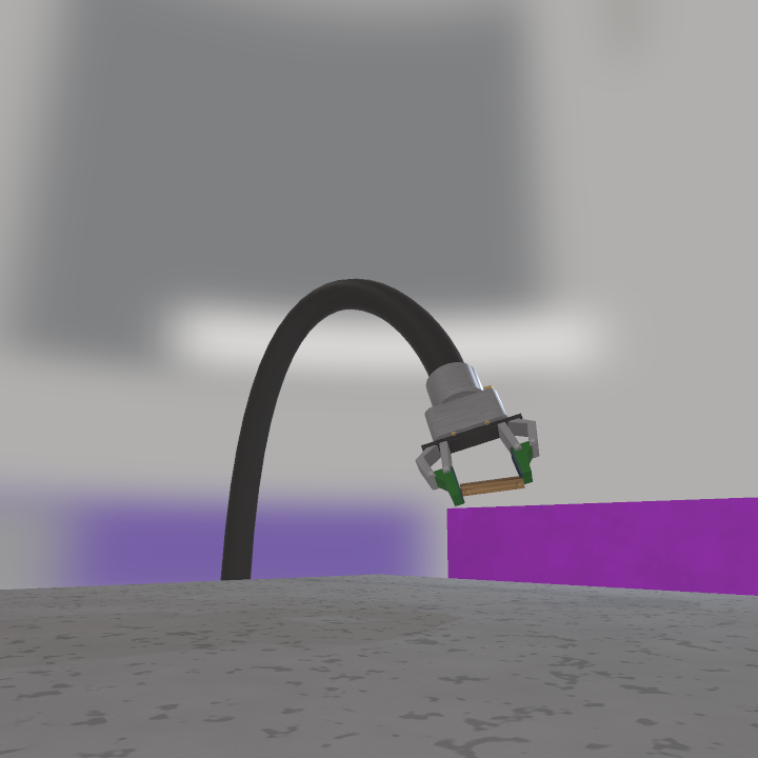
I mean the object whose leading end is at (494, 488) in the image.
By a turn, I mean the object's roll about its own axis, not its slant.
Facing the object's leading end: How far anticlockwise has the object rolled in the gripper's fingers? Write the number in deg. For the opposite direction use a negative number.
-10

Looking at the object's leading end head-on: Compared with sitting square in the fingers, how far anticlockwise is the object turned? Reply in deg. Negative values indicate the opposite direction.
-10
